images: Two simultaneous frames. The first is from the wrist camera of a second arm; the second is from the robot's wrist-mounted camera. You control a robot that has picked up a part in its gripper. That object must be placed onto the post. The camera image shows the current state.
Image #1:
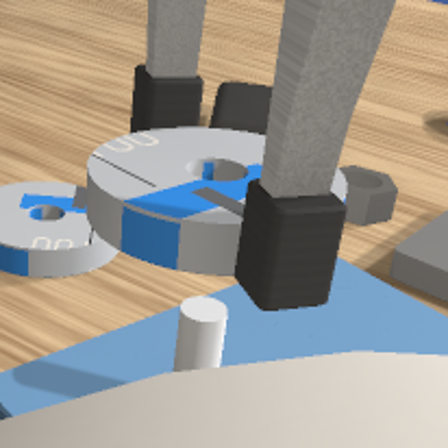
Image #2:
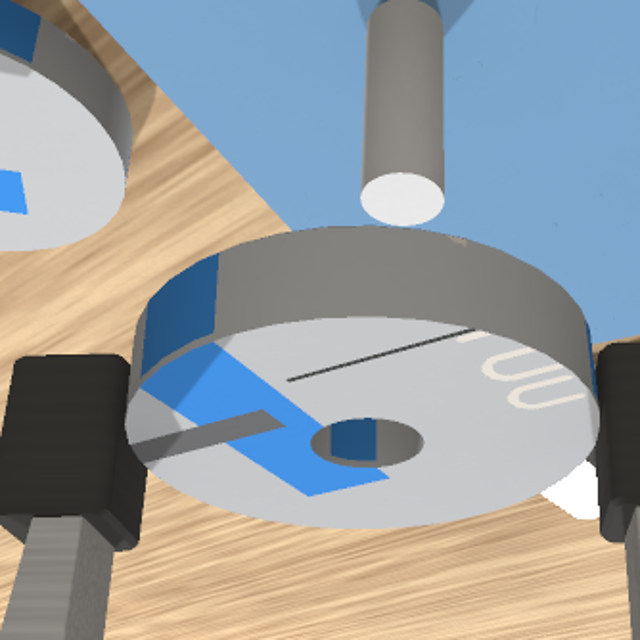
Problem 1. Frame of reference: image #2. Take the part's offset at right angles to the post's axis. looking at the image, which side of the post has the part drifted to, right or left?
left
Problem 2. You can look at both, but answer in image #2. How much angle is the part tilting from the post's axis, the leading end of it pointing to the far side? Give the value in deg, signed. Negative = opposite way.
1.1
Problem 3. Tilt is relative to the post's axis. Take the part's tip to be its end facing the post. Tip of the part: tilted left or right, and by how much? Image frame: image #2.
Left by 1.9°
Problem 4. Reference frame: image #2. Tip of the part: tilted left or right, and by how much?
Left by 1.9°
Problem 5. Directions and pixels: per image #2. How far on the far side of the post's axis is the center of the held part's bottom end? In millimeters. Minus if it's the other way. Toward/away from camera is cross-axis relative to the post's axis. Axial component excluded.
-1.5
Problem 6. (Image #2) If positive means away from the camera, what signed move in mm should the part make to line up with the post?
+1.5 mm
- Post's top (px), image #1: x=204, y=308
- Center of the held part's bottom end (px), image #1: x=212, y=216
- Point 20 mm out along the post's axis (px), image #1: x=217, y=202
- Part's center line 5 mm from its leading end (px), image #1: x=215, y=186
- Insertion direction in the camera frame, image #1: [-0.10, 0.89, 0.45]
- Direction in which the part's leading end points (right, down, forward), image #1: [-0.07, 0.90, 0.42]
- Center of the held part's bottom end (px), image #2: x=366, y=363
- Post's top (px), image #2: x=402, y=200
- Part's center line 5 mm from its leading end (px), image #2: x=367, y=414
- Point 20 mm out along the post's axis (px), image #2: x=399, y=383
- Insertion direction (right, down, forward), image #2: [-0.01, -0.91, 0.41]
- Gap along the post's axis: 18.9 mm
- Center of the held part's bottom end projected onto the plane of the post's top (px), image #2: x=372, y=188
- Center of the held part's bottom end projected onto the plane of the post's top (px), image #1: x=199, y=318
